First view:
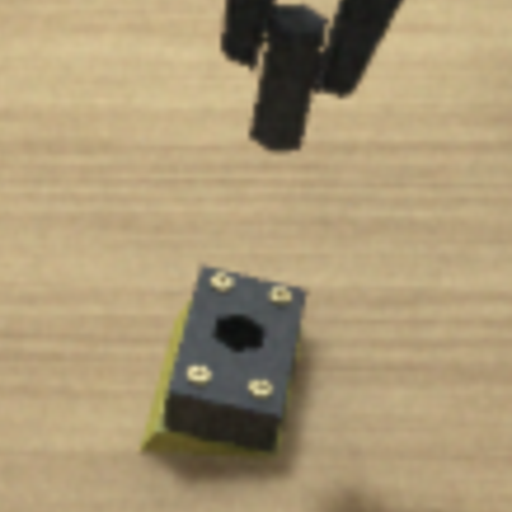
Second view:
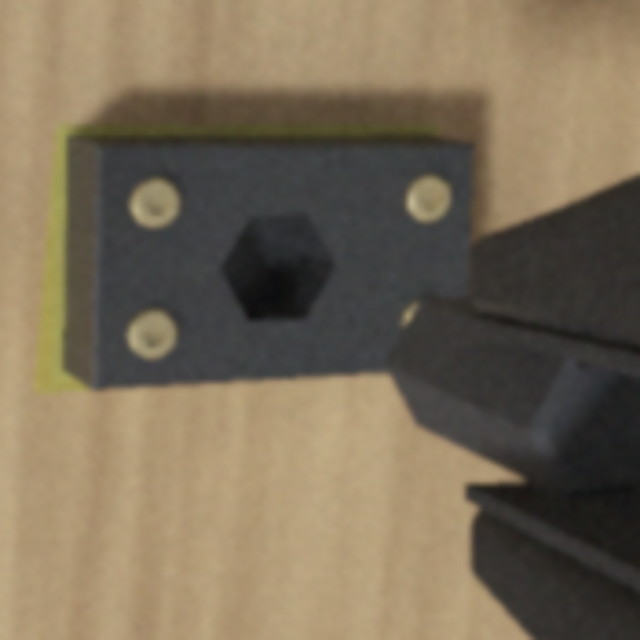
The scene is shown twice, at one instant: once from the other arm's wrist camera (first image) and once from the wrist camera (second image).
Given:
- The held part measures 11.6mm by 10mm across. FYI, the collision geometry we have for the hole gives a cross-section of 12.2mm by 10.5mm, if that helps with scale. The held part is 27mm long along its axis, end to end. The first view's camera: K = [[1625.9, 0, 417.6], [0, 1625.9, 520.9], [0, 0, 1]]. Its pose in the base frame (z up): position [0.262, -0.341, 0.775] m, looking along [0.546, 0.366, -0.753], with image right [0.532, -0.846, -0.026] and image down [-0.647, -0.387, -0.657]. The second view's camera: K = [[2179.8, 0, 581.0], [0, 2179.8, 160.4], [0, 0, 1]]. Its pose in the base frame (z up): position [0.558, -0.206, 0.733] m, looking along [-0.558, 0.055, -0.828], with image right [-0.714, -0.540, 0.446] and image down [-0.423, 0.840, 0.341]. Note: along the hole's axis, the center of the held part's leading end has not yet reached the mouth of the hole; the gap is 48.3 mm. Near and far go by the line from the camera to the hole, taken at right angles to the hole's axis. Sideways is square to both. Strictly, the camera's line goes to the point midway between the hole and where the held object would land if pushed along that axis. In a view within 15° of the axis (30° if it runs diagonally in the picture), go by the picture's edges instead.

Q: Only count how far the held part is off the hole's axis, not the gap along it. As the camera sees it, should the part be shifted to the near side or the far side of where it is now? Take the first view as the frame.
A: the near side

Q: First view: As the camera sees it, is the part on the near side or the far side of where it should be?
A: the far side
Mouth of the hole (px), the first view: (239, 332)
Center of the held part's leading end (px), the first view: (276, 138)
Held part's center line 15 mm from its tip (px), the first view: (289, 72)
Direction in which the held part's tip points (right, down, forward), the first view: [-0.22, 0.62, 0.75]
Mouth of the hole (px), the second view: (278, 267)
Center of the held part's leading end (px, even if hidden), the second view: (447, 358)
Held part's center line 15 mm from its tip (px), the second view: (532, 394)
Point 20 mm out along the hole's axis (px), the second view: (355, 298)
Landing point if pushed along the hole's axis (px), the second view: (243, 271)
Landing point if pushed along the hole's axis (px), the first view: (240, 320)

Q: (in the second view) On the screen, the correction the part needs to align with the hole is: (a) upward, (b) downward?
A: (a) upward

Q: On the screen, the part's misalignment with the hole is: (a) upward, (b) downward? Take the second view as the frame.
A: (b) downward

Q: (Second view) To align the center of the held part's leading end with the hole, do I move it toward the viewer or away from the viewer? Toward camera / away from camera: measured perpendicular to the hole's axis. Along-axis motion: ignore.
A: Away

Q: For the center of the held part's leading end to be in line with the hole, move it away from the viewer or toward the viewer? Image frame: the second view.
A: Away
